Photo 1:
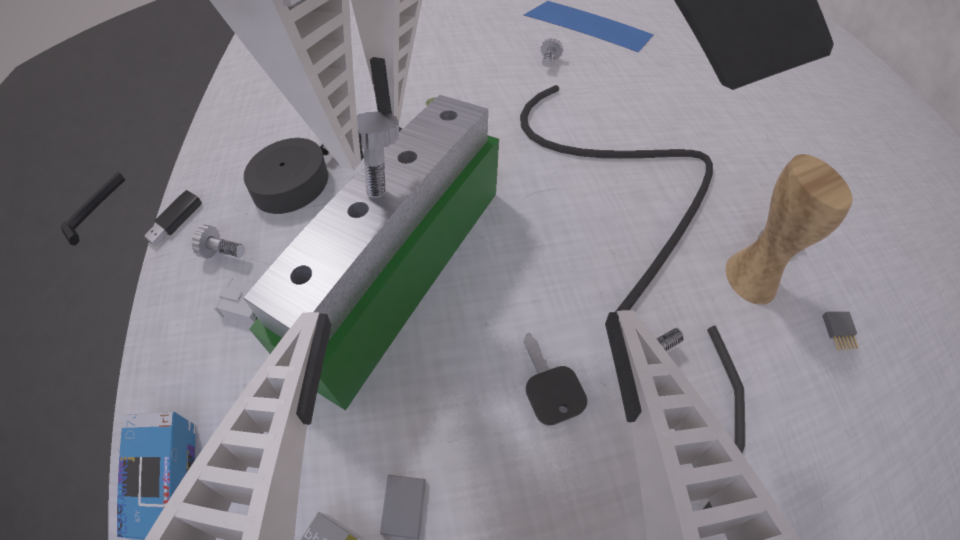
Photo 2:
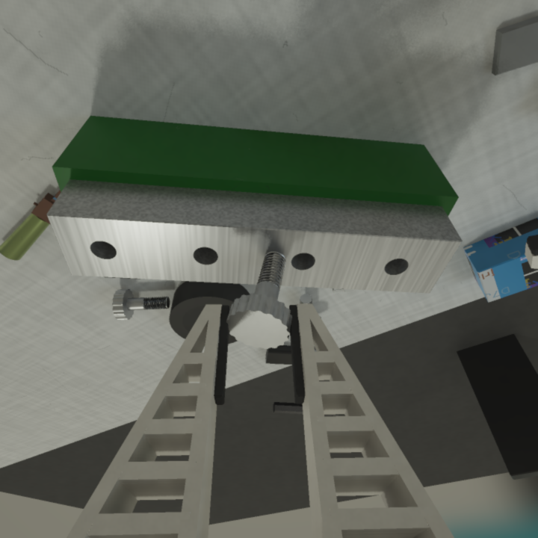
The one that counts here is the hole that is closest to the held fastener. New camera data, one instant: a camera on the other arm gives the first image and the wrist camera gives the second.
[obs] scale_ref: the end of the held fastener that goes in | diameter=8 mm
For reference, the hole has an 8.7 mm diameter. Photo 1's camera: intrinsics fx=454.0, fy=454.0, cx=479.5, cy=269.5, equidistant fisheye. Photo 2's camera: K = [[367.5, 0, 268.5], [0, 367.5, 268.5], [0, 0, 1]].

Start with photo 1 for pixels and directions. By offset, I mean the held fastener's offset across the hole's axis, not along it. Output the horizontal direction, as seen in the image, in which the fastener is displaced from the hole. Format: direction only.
right
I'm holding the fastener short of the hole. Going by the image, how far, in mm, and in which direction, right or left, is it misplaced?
9 mm, right
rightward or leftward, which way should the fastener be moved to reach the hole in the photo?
leftward
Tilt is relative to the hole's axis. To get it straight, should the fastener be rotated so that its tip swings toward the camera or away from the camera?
Away from the camera
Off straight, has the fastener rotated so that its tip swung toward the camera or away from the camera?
Toward the camera
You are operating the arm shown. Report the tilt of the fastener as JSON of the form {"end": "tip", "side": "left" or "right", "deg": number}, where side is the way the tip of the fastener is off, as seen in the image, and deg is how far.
{"end": "tip", "side": "left", "deg": 7.7}
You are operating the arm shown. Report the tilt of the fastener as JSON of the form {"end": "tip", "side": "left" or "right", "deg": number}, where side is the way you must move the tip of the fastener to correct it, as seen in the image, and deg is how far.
{"end": "tip", "side": "right", "deg": 7.7}
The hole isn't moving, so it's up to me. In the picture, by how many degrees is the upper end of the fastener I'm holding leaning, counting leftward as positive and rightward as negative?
-7.7°
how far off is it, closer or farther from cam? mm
farther, 6 mm
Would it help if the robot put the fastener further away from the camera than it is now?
No
